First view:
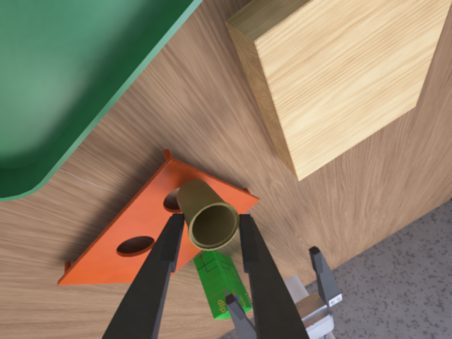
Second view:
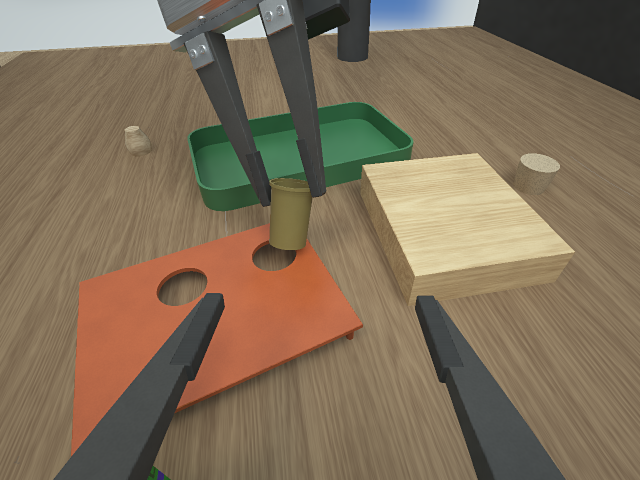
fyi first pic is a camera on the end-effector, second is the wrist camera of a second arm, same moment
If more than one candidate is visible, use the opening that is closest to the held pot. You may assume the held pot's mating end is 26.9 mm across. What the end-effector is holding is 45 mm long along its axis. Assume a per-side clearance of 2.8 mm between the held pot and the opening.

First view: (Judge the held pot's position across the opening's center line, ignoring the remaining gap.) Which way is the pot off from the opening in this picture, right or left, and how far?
Right, 8.8 mm
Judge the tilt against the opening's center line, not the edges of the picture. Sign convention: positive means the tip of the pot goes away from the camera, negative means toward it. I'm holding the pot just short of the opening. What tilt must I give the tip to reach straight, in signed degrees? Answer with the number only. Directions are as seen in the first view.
-24
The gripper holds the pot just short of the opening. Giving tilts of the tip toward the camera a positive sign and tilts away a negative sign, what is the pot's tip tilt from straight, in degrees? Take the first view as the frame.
-24°
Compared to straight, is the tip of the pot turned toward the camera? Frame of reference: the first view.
No
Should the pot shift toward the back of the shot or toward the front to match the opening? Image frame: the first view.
Toward the back
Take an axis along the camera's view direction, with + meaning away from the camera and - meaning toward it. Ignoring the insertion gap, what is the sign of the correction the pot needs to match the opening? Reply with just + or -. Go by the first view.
+
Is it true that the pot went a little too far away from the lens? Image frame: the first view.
No
